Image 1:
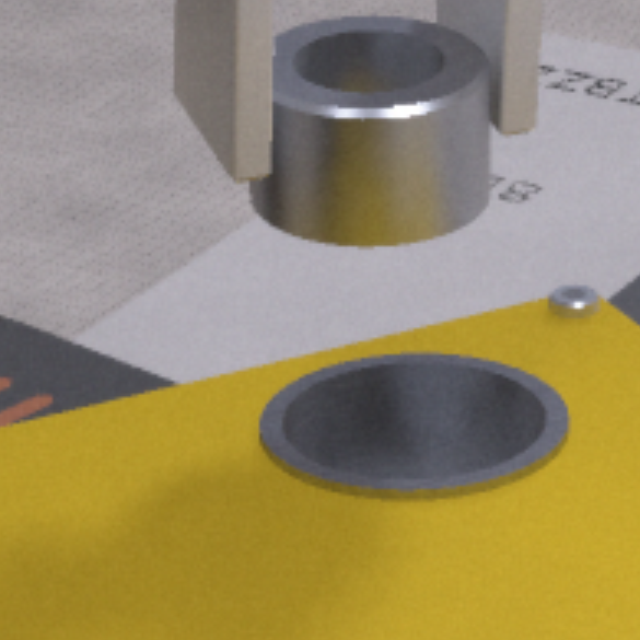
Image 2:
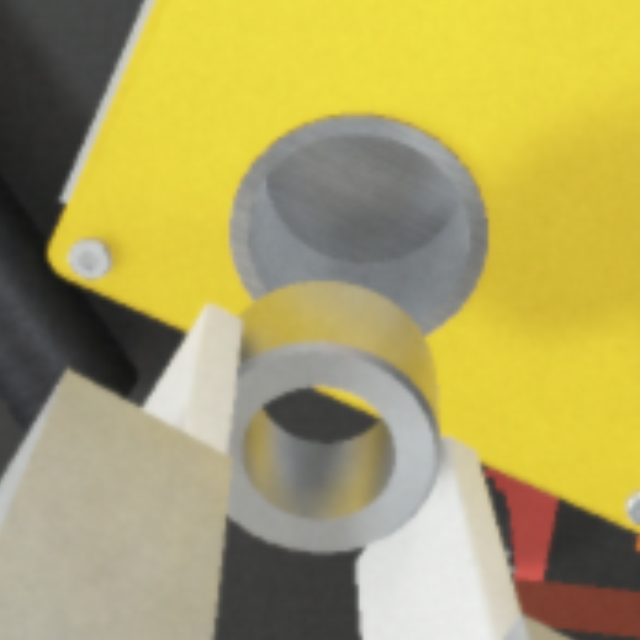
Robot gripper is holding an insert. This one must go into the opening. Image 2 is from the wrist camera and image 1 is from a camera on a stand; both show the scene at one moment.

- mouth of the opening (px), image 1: x=414, y=419
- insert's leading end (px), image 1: x=370, y=193
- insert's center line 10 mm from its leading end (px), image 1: x=369, y=104
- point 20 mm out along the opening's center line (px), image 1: x=409, y=241
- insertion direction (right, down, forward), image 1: [0.02, 0.92, 0.39]
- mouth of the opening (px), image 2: x=357, y=238
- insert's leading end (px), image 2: x=324, y=382
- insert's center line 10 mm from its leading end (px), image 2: x=320, y=429
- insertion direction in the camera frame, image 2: [0.08, -0.42, 0.90]
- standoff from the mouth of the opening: 22.6 mm
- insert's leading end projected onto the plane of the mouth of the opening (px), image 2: x=335, y=289
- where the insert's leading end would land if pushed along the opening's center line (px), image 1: x=376, y=393

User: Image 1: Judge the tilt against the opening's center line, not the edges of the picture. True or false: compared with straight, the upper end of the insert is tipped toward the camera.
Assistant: True

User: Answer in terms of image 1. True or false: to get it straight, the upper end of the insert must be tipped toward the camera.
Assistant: False

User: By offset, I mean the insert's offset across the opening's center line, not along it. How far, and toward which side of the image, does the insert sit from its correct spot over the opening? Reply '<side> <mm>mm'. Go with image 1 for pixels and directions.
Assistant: left 3.9mm

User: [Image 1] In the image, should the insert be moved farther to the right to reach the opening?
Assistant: Yes

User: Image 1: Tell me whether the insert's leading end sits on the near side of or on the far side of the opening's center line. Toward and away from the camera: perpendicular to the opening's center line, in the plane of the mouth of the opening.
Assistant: far side
